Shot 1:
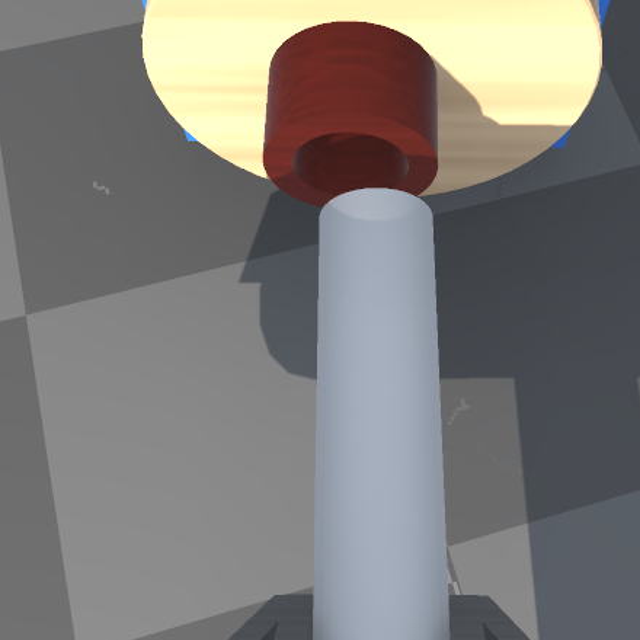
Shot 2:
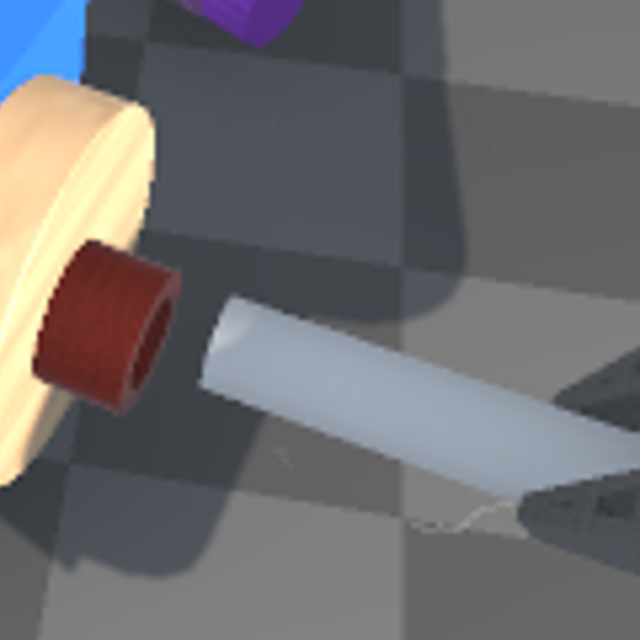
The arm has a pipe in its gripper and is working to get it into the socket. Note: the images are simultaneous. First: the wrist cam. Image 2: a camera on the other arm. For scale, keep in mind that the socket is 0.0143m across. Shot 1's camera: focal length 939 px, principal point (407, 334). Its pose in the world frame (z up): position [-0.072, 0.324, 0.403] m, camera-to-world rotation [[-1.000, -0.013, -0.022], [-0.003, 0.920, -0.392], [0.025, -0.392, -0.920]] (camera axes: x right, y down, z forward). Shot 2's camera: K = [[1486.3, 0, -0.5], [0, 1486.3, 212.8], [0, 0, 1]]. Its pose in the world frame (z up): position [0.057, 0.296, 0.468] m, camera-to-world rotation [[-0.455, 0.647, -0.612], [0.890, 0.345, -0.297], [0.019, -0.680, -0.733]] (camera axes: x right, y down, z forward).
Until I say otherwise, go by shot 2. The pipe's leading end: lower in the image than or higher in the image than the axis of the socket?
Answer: higher
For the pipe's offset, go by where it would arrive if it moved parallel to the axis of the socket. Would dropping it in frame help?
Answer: Yes
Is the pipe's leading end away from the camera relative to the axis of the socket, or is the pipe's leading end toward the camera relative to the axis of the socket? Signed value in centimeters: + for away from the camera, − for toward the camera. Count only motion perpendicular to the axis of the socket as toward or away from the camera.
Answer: +0.07
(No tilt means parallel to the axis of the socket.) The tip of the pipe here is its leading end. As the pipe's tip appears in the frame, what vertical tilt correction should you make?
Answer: Tip tilted up
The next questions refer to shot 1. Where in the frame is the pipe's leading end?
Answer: (376, 219)
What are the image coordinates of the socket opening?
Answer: (350, 166)
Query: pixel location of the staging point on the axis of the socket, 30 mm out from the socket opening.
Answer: (343, 396)
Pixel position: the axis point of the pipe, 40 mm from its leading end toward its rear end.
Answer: (380, 561)
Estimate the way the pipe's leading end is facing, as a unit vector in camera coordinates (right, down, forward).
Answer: [-0.02, -0.91, 0.42]
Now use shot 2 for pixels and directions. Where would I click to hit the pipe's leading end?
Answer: (218, 342)
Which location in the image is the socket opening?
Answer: (151, 343)
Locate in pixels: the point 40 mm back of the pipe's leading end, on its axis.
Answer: (509, 445)
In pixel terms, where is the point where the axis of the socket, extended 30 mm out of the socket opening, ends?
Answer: (358, 427)
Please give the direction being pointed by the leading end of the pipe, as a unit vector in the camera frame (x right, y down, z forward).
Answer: [-0.90, -0.31, 0.30]
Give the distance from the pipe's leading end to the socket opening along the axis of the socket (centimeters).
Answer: 0.85 cm
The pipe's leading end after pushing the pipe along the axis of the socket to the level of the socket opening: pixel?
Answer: (161, 319)
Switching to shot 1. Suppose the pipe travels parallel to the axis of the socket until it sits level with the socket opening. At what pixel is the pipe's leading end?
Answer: (377, 158)
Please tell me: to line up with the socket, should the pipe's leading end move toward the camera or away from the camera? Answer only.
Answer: away
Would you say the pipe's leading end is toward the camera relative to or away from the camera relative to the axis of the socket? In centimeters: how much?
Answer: toward, 0.18 cm
